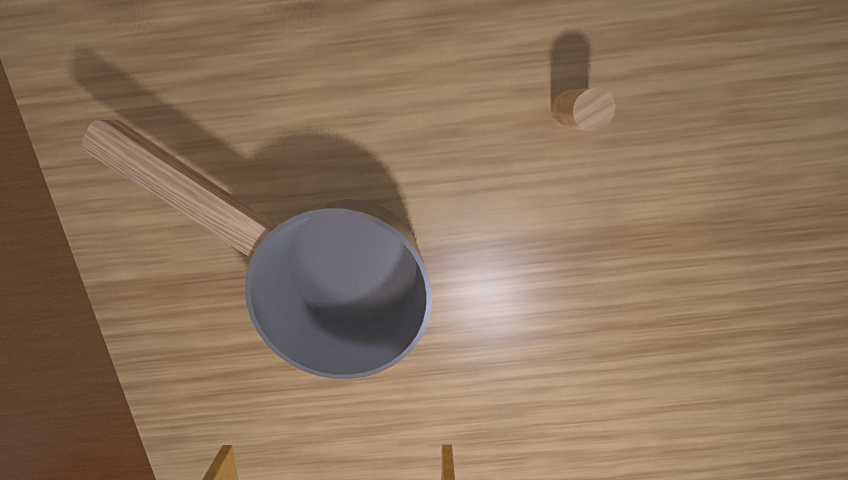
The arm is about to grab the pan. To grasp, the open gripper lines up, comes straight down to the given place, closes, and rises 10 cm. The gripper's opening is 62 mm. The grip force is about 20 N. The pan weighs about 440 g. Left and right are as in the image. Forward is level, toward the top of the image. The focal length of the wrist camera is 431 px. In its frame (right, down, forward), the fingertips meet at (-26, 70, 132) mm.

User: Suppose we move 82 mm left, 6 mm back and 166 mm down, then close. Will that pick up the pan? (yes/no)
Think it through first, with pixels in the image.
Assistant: Open fingertips: (218, 279) and (309, 280)
Their height above the table: 39 mm
Way in: clear.
The fingers overlap it by 21 mm from their tips.
Width at the pads: 7 mm
Once gripped, the pads press on it head-on.
Weight: about 440 g
Center of mass: (338, 271), 49 mm horizontally from the middle of where it's gripped
The pads can hold that.
Answer: yes
